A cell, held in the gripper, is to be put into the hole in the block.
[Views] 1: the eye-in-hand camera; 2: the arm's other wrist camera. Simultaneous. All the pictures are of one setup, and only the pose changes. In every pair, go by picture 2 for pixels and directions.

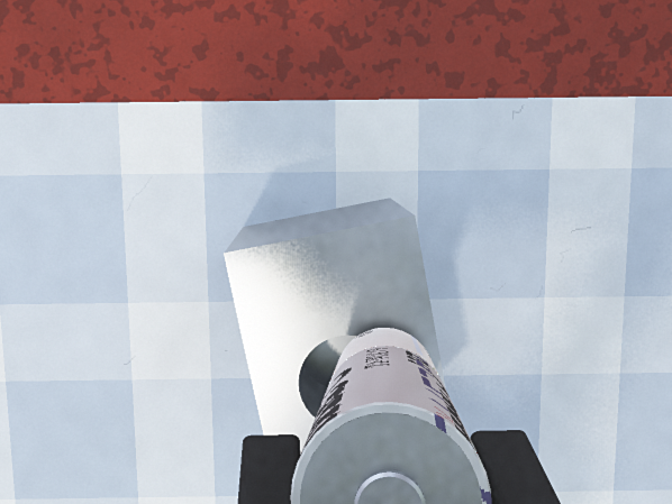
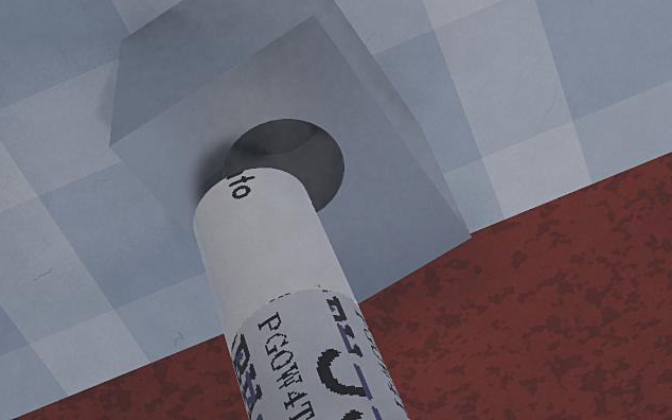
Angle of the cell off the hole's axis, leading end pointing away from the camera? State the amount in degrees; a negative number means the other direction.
-8.1

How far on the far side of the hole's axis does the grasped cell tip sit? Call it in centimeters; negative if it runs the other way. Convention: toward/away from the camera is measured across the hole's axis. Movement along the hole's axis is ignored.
+0.43

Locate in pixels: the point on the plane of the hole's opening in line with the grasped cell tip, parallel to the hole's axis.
(250, 201)

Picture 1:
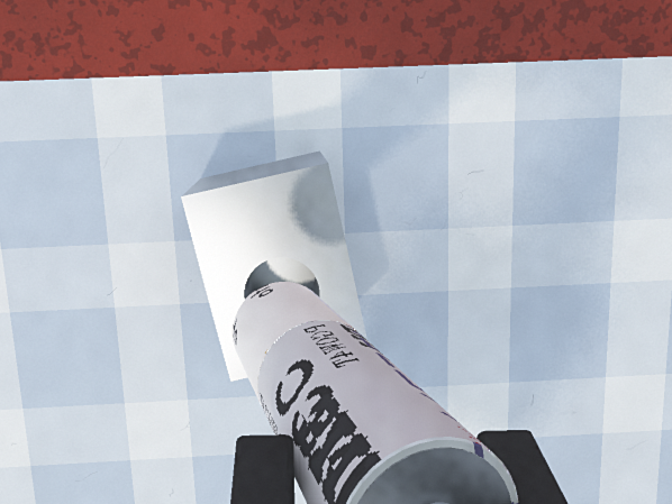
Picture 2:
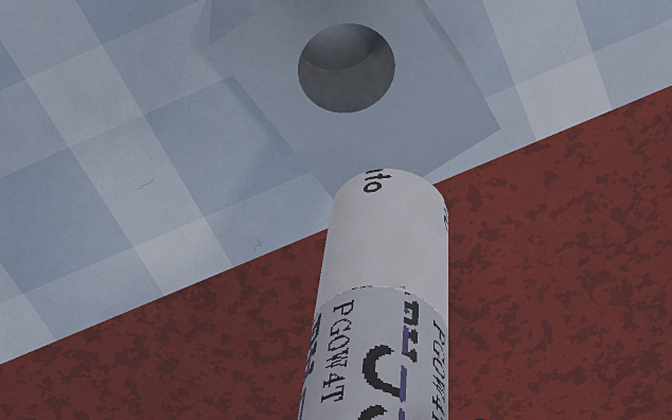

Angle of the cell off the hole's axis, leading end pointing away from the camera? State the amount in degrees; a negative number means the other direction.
-4.1

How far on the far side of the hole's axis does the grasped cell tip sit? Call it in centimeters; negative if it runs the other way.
+0.62

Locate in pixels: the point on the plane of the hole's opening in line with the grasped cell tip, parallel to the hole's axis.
(357, 95)

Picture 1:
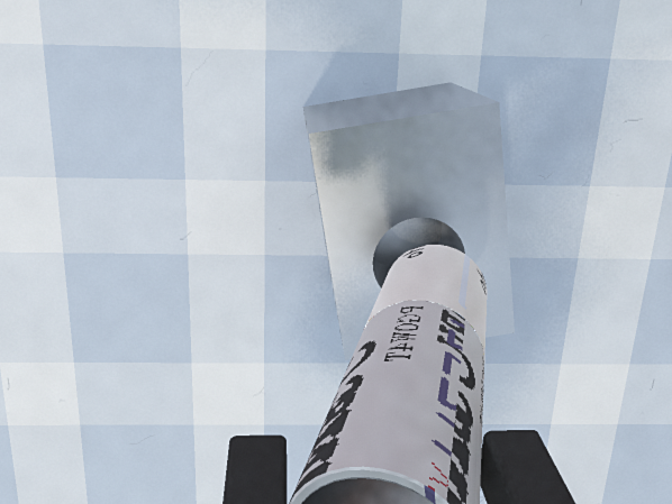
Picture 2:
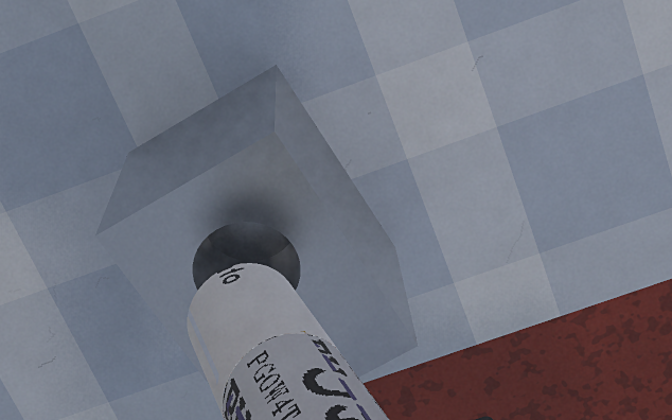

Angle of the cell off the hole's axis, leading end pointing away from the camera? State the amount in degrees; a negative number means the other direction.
+7.5

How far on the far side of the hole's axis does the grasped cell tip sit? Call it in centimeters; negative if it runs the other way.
0.00

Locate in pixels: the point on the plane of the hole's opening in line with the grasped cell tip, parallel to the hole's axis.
(246, 270)

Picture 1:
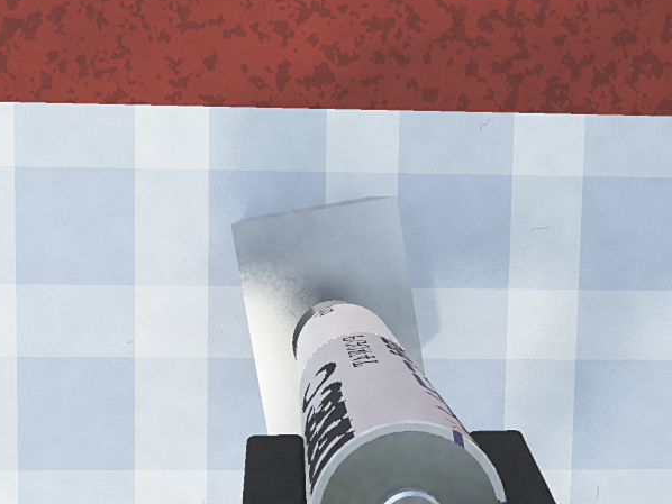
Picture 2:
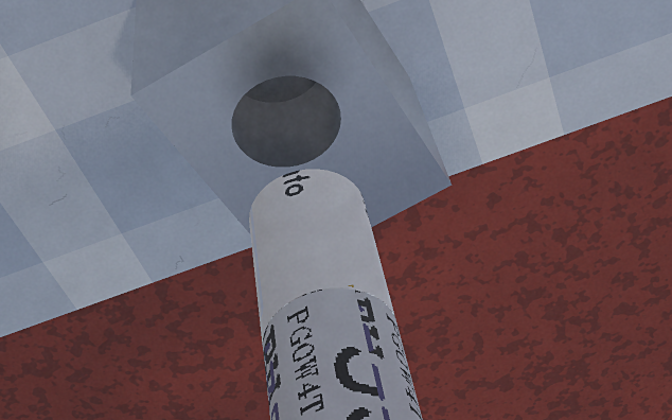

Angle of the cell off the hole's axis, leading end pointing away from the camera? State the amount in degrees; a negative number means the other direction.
0.0

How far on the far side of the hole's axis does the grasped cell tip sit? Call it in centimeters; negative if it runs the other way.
+0.31

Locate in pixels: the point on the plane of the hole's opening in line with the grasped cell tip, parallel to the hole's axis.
(292, 136)

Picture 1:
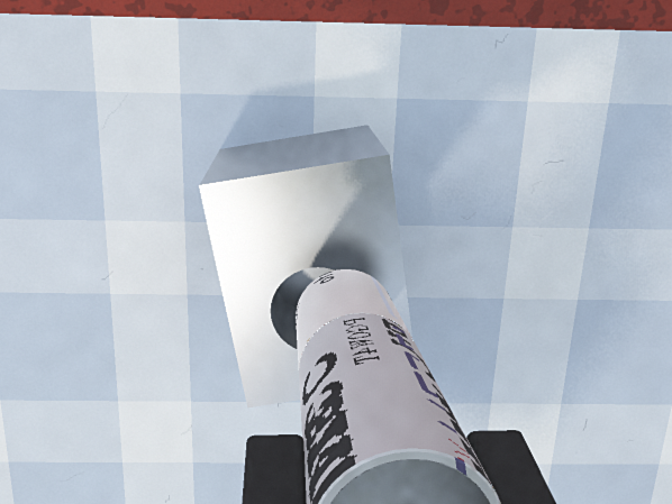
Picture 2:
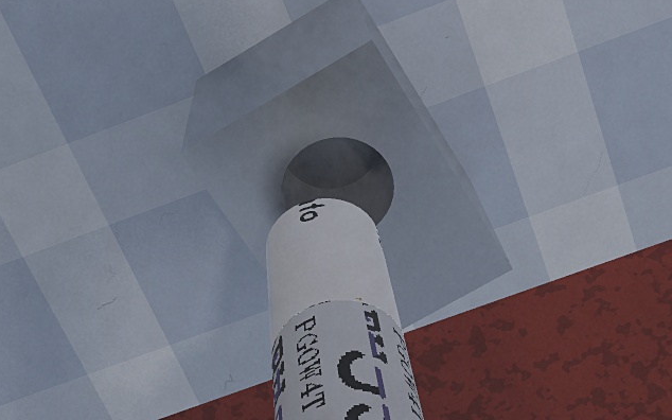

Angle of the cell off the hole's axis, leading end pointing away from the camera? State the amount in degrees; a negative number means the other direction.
-6.3

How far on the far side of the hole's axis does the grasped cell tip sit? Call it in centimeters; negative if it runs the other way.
+0.47

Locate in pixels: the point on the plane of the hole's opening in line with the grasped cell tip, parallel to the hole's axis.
(319, 217)
